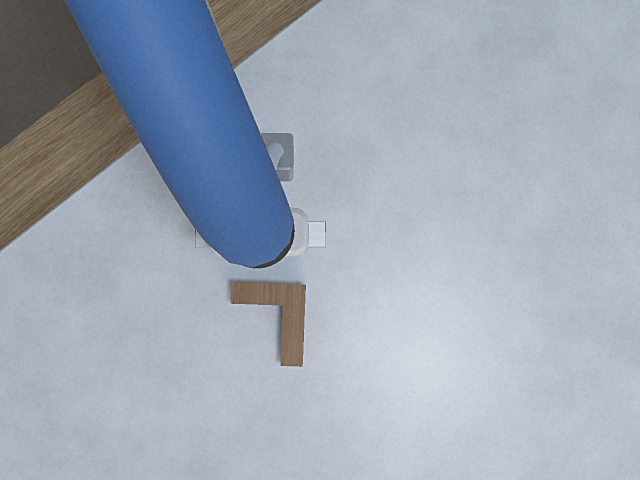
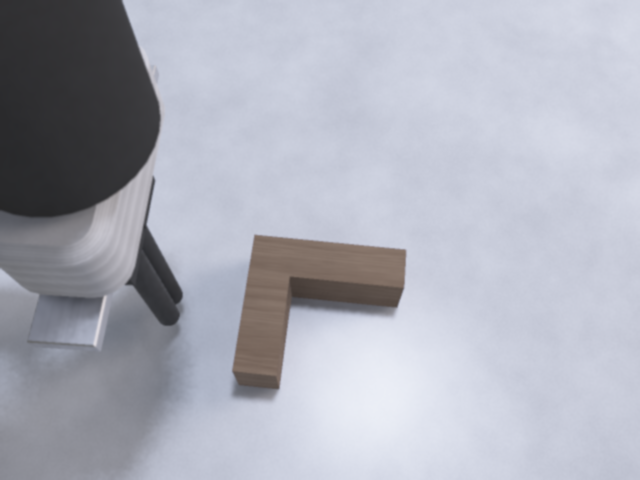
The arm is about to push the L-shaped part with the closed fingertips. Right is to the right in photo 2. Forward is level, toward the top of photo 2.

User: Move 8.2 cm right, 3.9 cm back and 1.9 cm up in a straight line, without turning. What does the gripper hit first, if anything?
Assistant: The L-shaped part
